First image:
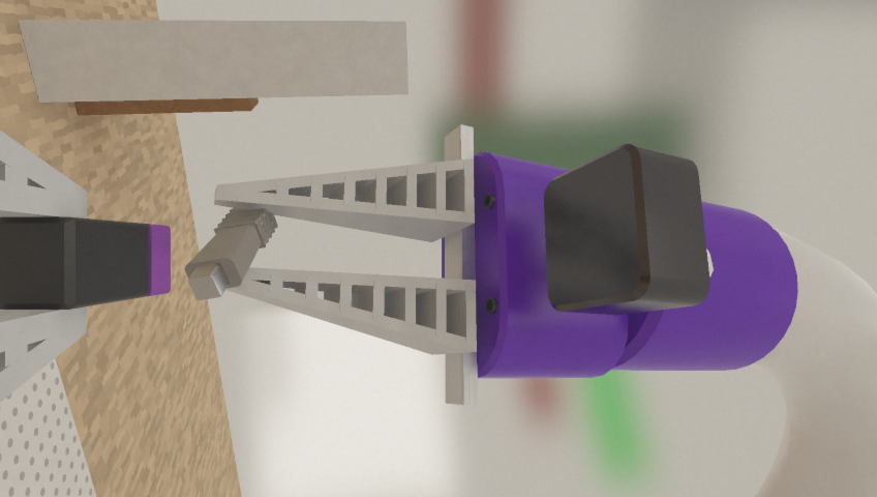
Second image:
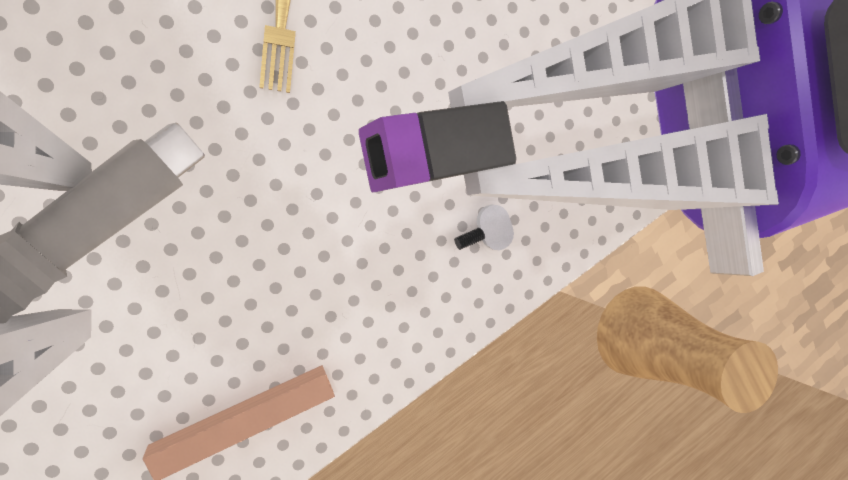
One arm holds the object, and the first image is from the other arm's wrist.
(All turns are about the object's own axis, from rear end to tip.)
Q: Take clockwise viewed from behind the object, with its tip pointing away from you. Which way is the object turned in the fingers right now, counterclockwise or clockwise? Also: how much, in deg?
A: 10° clockwise
